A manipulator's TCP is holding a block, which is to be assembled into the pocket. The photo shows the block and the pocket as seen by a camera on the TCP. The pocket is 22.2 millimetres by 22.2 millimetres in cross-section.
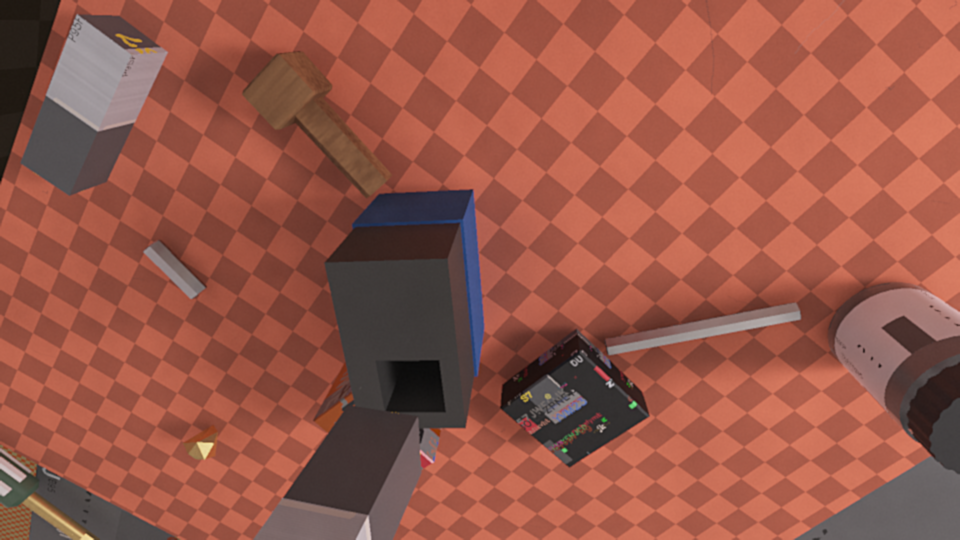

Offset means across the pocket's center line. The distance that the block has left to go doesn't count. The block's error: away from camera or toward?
Toward the camera.
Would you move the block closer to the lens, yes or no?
No
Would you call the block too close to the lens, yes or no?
Yes
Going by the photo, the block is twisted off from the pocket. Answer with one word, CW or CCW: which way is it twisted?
CW
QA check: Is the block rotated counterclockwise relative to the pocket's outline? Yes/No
No
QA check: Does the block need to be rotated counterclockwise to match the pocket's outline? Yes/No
Yes
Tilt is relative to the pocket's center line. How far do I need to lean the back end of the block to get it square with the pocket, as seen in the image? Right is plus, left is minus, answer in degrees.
8°
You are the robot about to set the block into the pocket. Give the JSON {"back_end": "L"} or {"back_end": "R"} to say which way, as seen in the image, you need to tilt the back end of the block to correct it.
{"back_end": "R"}
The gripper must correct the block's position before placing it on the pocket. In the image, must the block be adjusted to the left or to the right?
To the right
